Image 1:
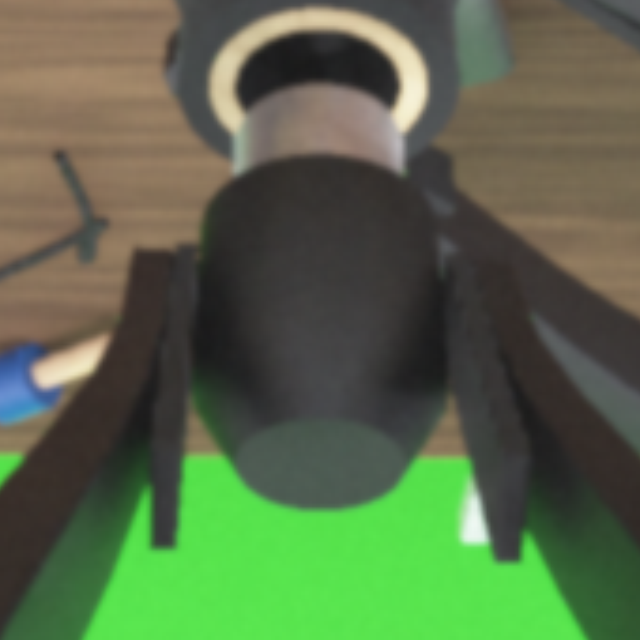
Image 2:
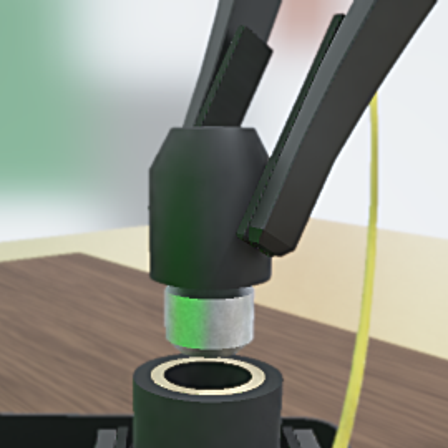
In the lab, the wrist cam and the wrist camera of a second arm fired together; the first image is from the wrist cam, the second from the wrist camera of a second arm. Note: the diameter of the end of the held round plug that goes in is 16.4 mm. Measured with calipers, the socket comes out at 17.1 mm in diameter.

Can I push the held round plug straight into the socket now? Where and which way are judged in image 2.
Yes. It's lined up and straight, so push it straight in.
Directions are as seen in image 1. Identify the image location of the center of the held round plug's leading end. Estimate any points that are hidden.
(318, 125)
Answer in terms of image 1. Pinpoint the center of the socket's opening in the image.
(317, 88)
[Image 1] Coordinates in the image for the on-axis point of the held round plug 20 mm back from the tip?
(319, 283)
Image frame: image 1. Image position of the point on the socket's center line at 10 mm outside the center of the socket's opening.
(318, 161)
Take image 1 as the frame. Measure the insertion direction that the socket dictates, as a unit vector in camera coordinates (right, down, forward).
[0.03, -0.74, 0.68]
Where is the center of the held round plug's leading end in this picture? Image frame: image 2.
(208, 348)
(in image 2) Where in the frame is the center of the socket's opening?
(207, 375)
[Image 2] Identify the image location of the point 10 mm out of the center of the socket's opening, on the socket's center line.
(208, 324)
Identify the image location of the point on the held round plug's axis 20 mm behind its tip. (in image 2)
(210, 243)
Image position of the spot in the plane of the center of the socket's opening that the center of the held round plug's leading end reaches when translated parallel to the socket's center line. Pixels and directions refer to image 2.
(208, 374)
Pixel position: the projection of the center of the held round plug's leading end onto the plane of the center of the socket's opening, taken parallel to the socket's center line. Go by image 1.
(318, 87)
